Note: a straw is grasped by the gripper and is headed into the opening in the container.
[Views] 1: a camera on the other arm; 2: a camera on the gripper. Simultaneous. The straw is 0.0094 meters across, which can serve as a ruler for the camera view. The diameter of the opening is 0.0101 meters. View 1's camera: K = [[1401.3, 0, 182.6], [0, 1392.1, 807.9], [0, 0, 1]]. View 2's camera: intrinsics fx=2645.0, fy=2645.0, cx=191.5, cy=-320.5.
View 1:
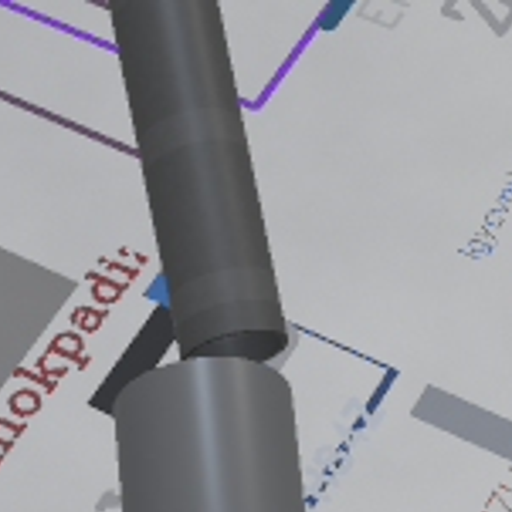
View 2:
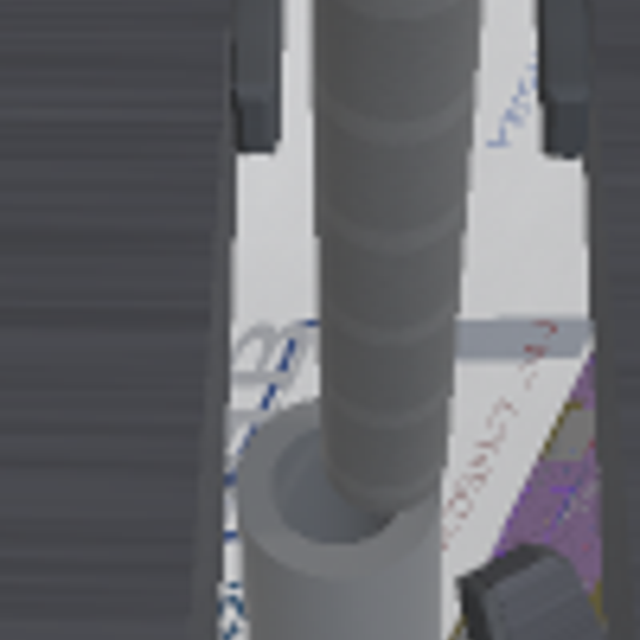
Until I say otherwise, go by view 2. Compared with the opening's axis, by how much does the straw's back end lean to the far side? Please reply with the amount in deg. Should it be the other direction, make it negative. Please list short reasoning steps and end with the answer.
If it were straight, the straw would be seen about 33° from end-on
It's seen about 21° from end-on
Its back end leans 33 - 21 = 12° to the near side, so its leading end points to the far side
=> -12
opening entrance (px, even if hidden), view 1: (202, 404)
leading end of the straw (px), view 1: (234, 352)
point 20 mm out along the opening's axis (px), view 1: (183, 203)
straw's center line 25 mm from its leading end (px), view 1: (178, 76)
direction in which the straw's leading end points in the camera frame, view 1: [0.20, 0.98, -0.04]
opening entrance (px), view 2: (337, 484)
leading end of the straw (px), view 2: (384, 451)
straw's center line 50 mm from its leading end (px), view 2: (392, 137)
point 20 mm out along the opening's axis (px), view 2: (332, 325)
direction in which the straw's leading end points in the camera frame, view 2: [0.05, 0.60, 0.80]
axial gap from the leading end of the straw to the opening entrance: 3.7 mm
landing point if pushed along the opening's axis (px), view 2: (384, 479)
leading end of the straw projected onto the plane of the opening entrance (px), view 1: (238, 391)
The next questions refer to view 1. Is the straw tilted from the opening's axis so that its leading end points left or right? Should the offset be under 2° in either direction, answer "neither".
right
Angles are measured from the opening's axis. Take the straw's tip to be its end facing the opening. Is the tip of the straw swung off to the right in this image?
Yes.
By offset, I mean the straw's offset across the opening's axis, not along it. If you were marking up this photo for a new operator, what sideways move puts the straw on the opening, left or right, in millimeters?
Left, 3.2 mm
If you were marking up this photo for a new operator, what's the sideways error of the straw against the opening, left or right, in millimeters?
Right, 3.2 mm
